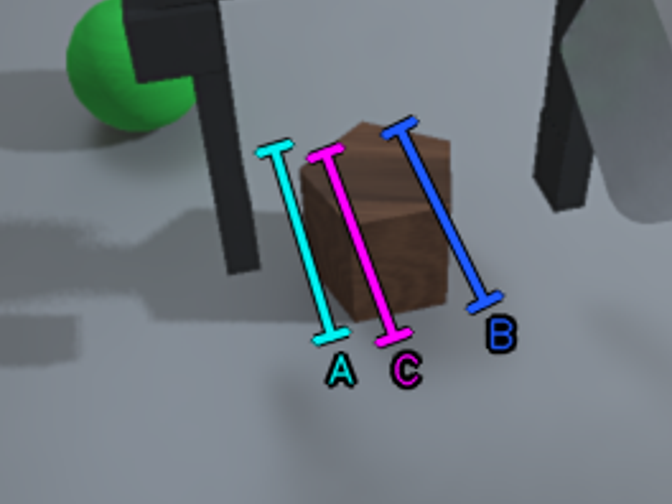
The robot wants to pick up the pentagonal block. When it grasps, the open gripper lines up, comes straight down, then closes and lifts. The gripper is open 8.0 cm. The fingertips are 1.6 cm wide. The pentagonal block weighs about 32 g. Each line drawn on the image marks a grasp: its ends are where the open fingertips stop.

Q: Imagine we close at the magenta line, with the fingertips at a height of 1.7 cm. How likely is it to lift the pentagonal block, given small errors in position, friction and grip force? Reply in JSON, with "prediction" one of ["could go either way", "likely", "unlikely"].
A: {"prediction": "likely"}
